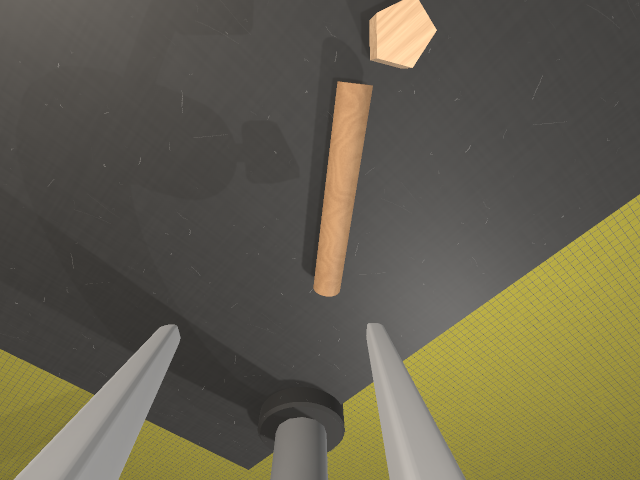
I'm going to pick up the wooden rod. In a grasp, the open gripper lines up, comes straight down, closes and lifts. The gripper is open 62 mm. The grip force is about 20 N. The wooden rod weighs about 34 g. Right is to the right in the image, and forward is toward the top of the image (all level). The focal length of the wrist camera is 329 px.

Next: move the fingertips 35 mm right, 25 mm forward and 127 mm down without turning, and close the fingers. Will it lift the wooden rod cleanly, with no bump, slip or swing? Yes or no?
No
